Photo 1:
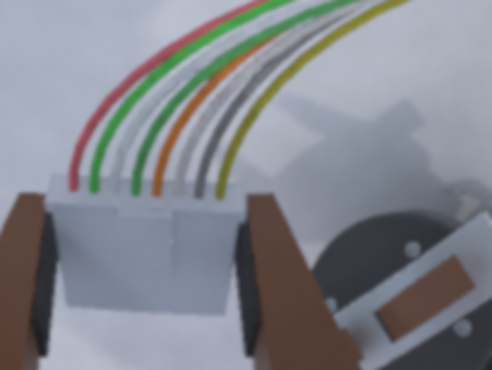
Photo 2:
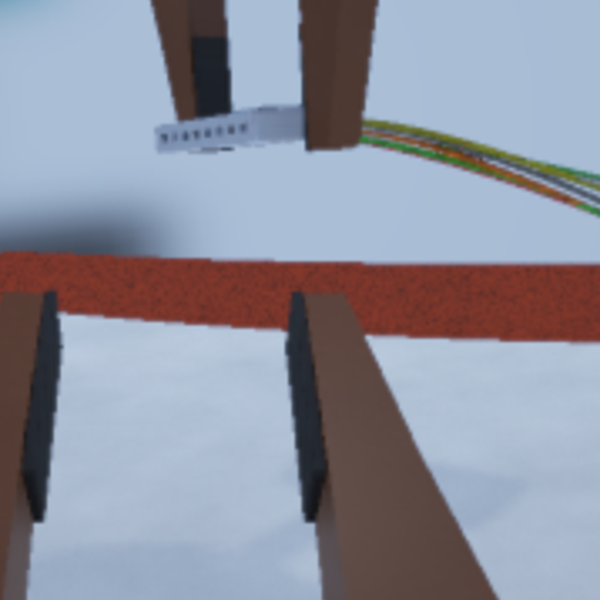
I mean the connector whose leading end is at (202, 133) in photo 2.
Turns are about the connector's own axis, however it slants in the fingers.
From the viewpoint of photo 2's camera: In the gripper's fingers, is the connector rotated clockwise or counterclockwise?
Counterclockwise
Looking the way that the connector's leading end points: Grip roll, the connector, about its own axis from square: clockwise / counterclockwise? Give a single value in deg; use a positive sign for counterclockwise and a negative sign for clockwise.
-4.2
